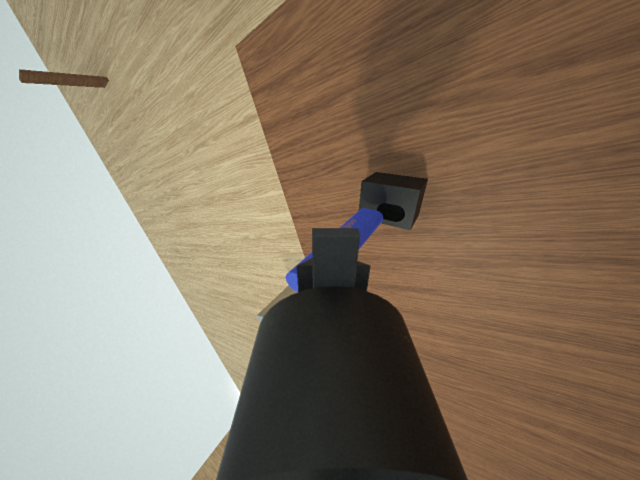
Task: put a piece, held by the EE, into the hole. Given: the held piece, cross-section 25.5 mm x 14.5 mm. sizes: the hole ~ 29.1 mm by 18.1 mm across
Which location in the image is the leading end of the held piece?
(370, 216)
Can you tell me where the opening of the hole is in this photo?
(390, 212)
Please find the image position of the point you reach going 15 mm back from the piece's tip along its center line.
(364, 222)
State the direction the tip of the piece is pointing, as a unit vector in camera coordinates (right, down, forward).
[0.52, -0.44, 0.73]
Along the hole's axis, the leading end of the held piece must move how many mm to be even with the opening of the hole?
22 mm
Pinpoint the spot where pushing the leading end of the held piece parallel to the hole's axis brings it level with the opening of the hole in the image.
(377, 208)
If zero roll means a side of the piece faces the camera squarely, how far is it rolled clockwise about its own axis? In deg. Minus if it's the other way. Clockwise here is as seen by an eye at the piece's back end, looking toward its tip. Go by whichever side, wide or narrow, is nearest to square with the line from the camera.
-34
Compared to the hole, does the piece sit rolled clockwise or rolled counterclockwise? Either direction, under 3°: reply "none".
none
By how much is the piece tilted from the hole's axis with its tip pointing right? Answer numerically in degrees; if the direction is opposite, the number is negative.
0
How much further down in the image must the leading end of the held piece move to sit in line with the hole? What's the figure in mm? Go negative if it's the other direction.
1
